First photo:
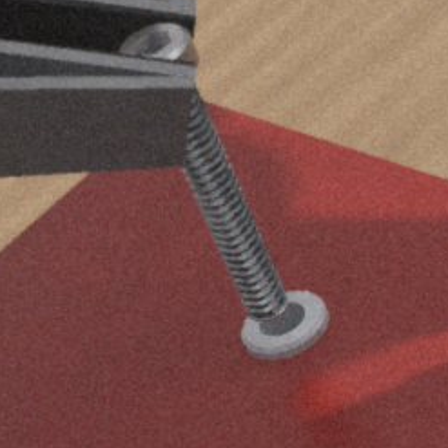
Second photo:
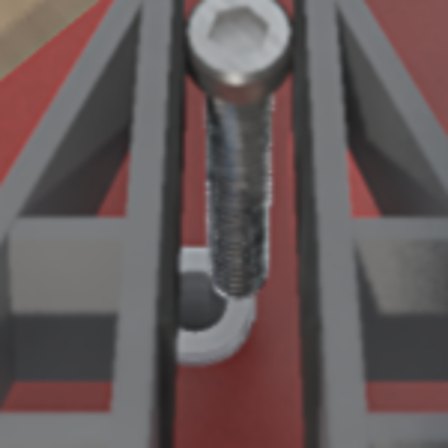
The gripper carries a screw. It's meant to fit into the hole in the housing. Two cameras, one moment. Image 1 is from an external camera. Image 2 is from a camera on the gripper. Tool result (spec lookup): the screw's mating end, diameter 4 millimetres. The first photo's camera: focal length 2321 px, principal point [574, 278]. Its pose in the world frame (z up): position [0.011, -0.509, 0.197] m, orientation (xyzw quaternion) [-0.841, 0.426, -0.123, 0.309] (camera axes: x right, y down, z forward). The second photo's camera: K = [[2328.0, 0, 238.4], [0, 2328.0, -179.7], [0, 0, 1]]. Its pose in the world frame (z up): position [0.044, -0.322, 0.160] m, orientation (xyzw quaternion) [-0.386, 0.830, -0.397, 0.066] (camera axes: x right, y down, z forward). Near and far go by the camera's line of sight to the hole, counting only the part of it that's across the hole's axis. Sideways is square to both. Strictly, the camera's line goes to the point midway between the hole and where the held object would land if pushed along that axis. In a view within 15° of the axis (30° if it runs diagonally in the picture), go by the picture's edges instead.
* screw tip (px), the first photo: [268, 307]
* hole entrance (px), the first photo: [281, 319]
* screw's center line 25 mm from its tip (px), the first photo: [171, 87]
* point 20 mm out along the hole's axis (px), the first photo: [200, 152]
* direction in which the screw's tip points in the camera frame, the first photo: [0.23, 0.73, 0.64]
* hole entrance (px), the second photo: [194, 300]
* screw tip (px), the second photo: [238, 273]
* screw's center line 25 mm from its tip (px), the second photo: [238, 74]
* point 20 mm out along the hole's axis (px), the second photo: [189, 163]
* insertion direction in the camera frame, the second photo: [0.00, 0.58, 0.82]
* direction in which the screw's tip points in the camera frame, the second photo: [0.00, 0.61, 0.79]
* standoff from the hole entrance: 0.40 cm
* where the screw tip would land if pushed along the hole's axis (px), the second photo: [238, 298]
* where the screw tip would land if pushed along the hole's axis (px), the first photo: [284, 339]
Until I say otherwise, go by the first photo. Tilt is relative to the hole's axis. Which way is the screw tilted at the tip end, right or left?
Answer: Left
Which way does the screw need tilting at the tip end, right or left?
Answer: Right
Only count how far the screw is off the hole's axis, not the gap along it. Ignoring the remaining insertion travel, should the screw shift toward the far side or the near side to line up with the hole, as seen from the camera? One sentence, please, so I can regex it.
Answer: It should shift toward the far side.
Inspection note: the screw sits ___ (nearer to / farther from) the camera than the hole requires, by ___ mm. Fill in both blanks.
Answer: Nearer to, 2.8 mm
